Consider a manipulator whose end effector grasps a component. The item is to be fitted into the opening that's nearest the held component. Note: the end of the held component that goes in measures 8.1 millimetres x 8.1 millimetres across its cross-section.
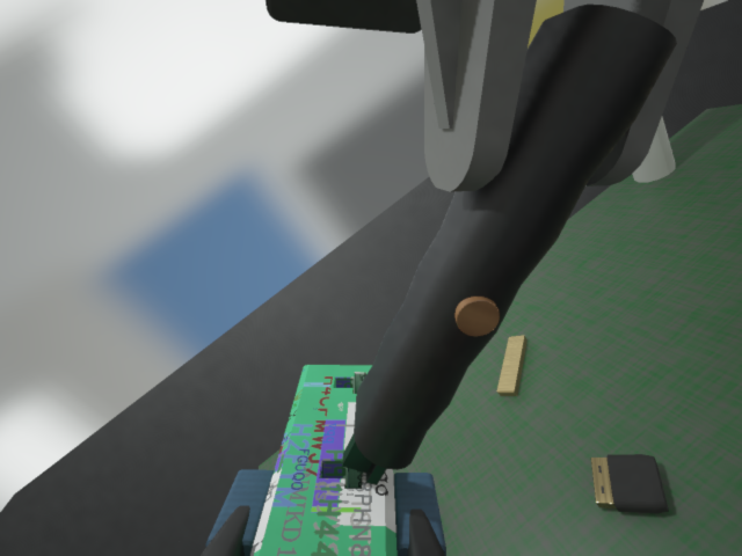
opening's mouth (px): (342, 469)
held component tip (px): (359, 464)
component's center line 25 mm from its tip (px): (404, 384)
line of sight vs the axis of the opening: 39°
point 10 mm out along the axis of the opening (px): (341, 435)
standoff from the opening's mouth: 2 mm
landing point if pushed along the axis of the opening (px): (359, 469)
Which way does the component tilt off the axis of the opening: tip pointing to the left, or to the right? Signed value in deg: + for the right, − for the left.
-20
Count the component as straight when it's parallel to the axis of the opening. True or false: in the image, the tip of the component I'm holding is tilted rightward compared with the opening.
False
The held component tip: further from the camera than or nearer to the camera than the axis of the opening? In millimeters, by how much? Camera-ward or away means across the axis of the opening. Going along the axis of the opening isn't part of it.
0 mm
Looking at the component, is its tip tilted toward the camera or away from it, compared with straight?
away
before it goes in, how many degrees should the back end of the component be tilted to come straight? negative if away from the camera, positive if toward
-4°
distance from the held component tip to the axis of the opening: 4 mm
